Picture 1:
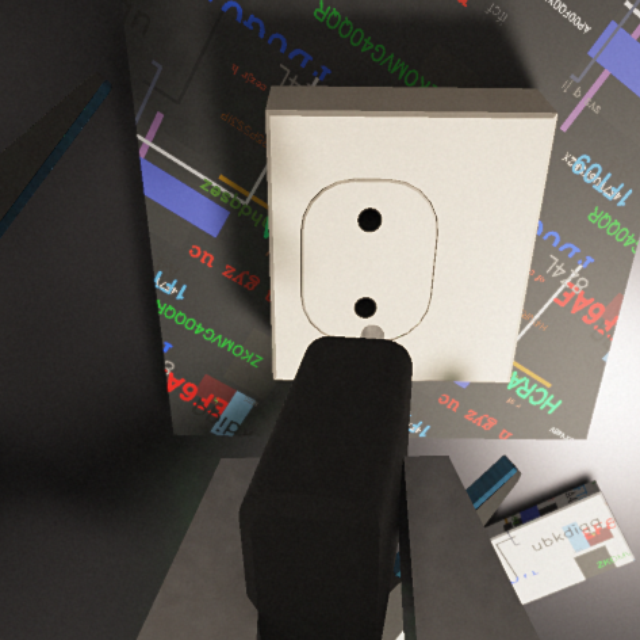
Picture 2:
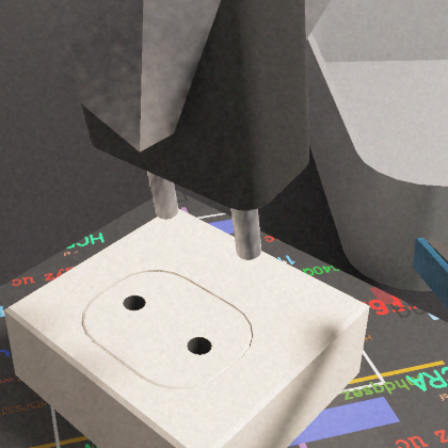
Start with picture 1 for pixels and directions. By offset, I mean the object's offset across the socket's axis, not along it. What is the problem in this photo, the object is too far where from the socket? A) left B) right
A

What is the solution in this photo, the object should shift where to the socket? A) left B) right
B

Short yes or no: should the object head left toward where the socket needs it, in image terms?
No

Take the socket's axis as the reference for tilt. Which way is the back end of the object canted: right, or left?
It's canted left.

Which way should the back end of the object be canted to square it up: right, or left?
It should be canted right.

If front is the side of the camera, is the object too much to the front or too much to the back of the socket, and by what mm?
Too much to the back, 10.8 mm.

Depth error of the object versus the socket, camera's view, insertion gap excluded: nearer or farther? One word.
farther

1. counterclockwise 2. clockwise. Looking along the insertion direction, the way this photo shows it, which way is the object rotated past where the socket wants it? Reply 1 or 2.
1

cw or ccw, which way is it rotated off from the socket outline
ccw

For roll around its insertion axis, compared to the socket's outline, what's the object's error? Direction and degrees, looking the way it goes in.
Counterclockwise 2°
